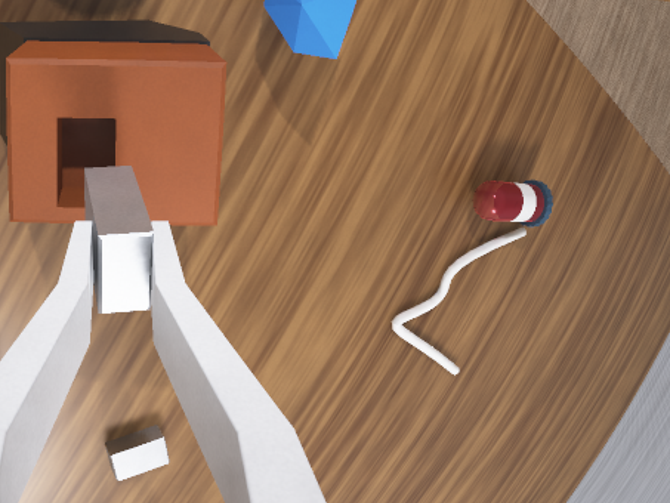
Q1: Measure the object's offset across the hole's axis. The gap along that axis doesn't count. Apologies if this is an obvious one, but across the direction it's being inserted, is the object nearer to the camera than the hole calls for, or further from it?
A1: further
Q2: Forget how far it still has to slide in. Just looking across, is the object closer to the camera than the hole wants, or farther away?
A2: farther away
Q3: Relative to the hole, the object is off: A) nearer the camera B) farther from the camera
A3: B
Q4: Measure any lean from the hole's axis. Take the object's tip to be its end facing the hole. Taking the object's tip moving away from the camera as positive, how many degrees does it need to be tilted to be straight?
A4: 10°
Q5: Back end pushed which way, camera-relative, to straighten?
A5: Toward the camera.
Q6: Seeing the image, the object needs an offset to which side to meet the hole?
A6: The left
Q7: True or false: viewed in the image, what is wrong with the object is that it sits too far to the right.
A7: True
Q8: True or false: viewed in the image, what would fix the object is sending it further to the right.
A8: False
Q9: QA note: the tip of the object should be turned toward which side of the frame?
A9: Right
